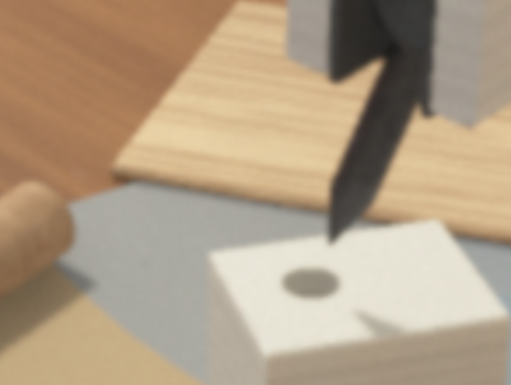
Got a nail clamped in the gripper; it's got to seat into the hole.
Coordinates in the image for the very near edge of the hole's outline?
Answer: (310, 299)
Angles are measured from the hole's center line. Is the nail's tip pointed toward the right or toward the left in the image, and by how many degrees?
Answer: Toward the left, 16°
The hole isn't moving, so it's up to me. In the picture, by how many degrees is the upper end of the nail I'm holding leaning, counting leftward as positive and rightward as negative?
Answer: -16°
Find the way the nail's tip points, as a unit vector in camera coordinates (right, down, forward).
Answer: [-0.26, 0.69, 0.68]
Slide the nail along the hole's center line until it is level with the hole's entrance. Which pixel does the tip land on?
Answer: (328, 291)
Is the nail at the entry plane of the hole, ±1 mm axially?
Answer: no
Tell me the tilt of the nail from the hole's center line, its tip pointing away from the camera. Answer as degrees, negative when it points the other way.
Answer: +13
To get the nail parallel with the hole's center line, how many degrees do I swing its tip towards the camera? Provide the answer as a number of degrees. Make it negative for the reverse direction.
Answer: +13
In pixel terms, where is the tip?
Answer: (330, 243)
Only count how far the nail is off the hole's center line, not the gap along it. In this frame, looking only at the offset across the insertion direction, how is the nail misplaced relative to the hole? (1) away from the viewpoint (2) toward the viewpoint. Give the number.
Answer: 2
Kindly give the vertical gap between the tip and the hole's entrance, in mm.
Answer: 6.7 mm
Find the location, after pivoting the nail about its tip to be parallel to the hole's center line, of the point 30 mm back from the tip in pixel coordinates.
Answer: (339, 15)
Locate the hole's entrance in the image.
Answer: (311, 283)
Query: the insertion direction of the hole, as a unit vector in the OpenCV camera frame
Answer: [0.00, 0.86, 0.52]
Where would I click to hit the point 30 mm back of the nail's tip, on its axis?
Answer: (412, 57)
